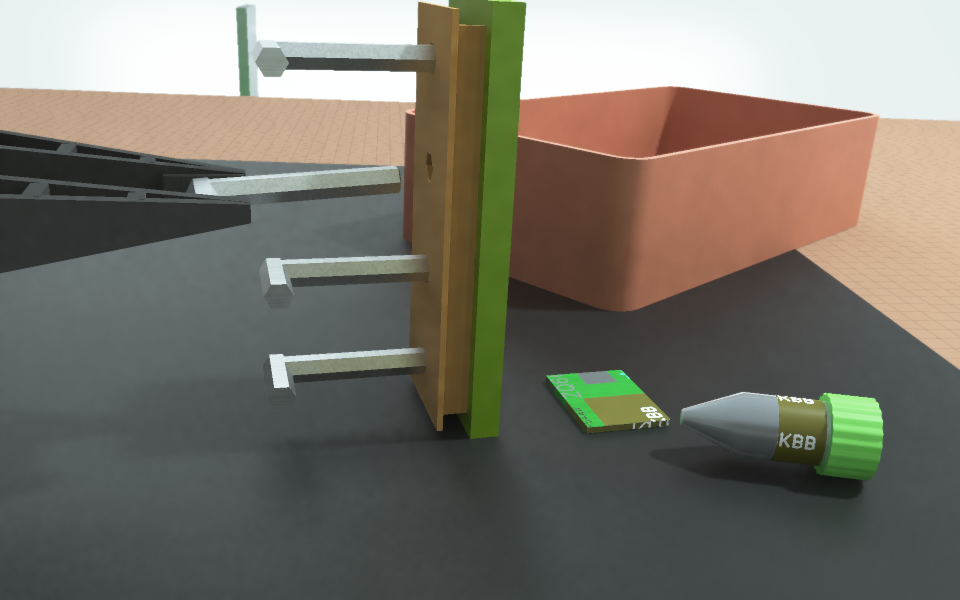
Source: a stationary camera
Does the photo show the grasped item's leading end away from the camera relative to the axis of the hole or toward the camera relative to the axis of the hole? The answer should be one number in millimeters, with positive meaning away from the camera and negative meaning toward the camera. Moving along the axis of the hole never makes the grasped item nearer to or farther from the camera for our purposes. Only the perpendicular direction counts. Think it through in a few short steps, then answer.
Leading end at x=398, y=179, hole at x=428, y=167
Gap along the axis ≈ 7.6 mm
Pushed straight in, it lands at x=428, y=178
Its miss has a component of 0.6 px away from the camera
Scale that way ≈ 0.9 px/mm
Offset = 0.6 / 0.9 = 0.7 mm
Final answer: 0.7

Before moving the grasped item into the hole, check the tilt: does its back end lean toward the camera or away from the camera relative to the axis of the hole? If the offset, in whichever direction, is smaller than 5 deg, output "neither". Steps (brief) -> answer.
If it were straight, the grasped item would be seen about 79° from end-on
It's seen about 76° from end-on
Its back end leans 79 - 76 = 3° toward the camera, so its leading end points away from the camera
Final answer: neither

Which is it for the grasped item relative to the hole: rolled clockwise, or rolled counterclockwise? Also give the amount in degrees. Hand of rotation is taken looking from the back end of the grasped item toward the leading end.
0 deg

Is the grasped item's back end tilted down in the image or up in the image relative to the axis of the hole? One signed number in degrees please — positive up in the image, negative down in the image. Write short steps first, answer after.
Leading end at x=398, y=179
30 mm back along its center line: x=275, y=188
If it were straight, that would be at x=274, y=180
The difference has a component of 7.6 px down in the image
At about 4.24 px/mm, that's 7.6 / 4.24 = 1.8 mm
Its back end leans asin(1.8 / 30) = 3° that way, so its leading end points up in the image
Final answer: -3

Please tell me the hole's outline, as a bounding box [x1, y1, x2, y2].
[425, 153, 432, 181]

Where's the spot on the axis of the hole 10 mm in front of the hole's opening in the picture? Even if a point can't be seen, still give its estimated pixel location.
x=389, y=167
